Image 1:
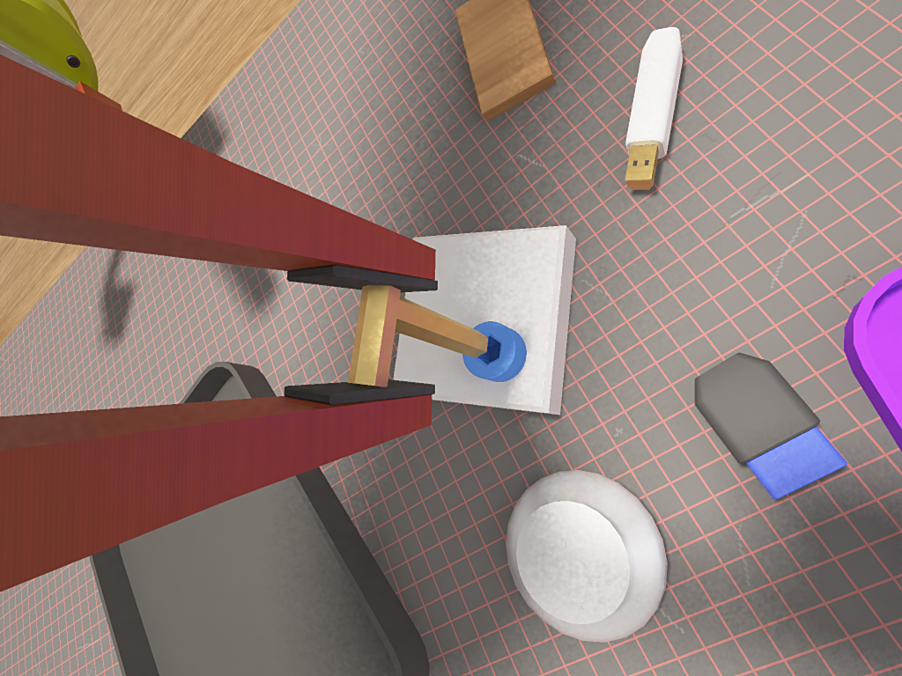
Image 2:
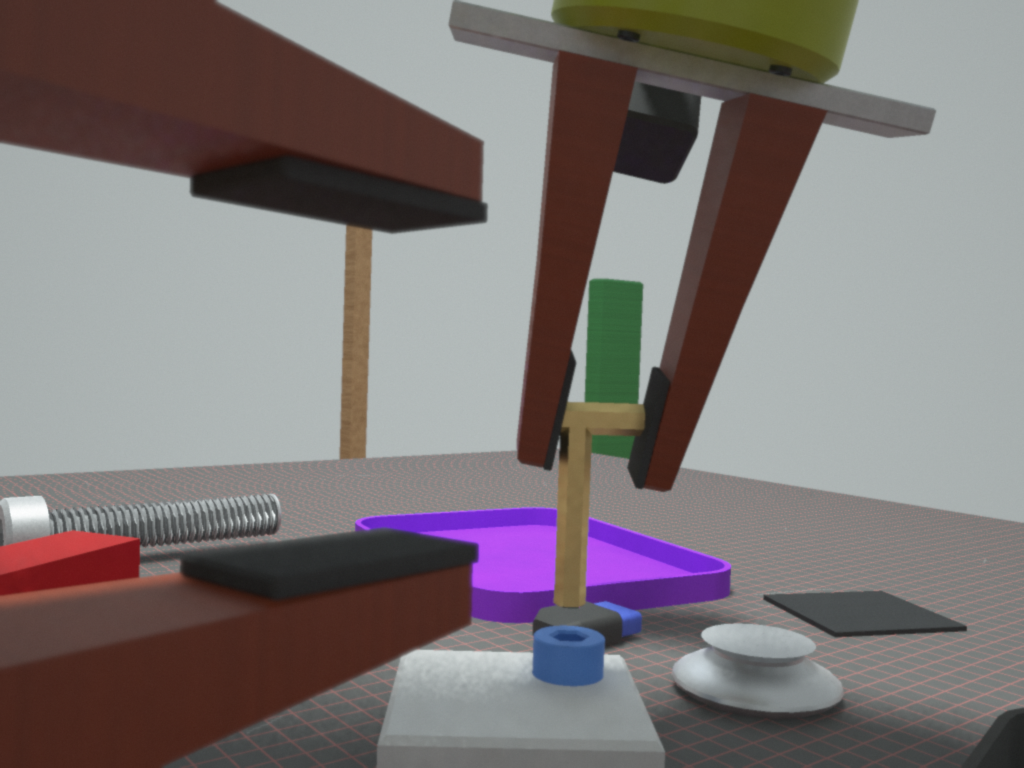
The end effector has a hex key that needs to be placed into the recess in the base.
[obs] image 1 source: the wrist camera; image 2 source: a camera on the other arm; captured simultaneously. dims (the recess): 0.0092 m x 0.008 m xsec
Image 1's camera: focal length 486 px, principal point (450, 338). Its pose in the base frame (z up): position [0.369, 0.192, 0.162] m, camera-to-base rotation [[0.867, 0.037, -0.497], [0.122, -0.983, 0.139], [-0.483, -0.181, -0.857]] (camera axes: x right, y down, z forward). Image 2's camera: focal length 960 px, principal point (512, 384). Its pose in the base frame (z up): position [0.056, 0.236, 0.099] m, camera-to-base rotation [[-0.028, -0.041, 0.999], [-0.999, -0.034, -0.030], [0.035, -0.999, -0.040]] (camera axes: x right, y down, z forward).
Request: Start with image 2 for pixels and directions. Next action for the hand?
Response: It's lined up and straight, so push it straight in.
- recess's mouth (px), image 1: (487, 349)
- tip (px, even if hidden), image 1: (477, 344)
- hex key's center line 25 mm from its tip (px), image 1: (435, 328)
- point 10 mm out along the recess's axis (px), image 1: (473, 344)
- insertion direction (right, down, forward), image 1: [0.48, 0.18, 0.86]
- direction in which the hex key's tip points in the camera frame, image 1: [0.48, 0.18, 0.86]
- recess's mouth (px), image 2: (569, 635)
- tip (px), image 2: (569, 605)
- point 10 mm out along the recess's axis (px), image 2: (570, 597)
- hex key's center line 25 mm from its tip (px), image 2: (573, 509)
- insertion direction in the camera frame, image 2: [-0.04, 1.00, 0.04]
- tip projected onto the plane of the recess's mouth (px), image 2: (568, 635)
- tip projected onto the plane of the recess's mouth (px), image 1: (488, 349)
